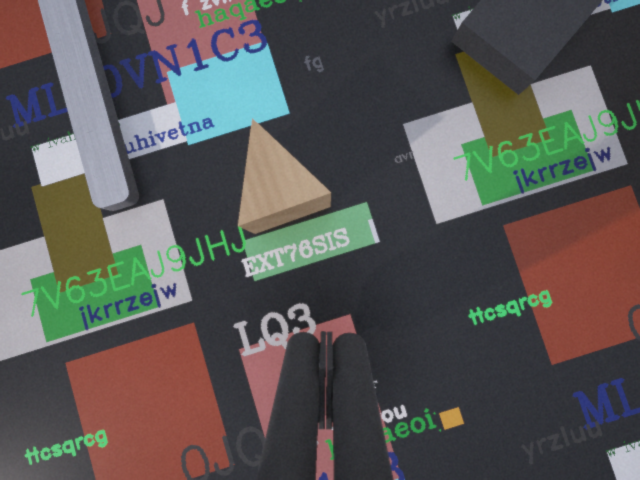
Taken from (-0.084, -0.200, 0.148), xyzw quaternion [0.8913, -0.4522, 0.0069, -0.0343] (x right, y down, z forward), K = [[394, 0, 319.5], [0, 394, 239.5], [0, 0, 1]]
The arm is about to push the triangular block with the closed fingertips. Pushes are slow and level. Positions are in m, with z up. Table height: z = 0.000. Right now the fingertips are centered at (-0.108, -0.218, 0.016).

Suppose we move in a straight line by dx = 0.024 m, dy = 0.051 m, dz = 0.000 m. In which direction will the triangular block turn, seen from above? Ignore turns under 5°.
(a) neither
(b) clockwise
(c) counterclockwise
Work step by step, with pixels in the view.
The push goes from (326, 357) to (245, 207).
In the view, it goes mostly up.
The center of mass is at (279, 187).
The push's line passes left of the center of mass.
Pushing up, left of the center of mass, turns it clockwise.
Answer: b

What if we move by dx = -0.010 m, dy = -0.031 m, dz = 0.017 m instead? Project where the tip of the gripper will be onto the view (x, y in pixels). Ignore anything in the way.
(395, 468)
